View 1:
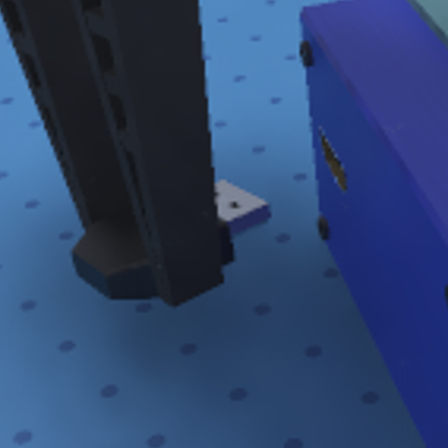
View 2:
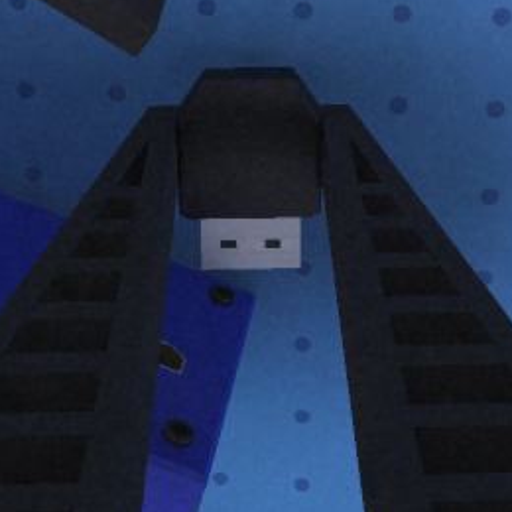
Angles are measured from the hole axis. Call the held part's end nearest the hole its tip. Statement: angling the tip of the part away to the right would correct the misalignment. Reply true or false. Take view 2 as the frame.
false
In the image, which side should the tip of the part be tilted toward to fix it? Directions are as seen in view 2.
Left
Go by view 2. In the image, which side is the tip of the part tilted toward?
Right
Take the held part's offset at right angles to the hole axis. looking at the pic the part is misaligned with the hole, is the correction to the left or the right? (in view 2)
to the left
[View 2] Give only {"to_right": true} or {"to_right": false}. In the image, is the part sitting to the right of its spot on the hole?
{"to_right": true}
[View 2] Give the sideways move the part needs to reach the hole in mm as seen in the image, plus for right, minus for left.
-10.6 mm
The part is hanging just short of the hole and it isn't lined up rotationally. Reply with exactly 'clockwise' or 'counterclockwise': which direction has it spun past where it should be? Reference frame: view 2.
counterclockwise
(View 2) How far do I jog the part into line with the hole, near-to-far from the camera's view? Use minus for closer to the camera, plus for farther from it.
-11.3 mm
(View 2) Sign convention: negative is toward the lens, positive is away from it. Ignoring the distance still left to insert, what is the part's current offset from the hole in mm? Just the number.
11.3
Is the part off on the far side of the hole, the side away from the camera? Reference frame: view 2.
Yes
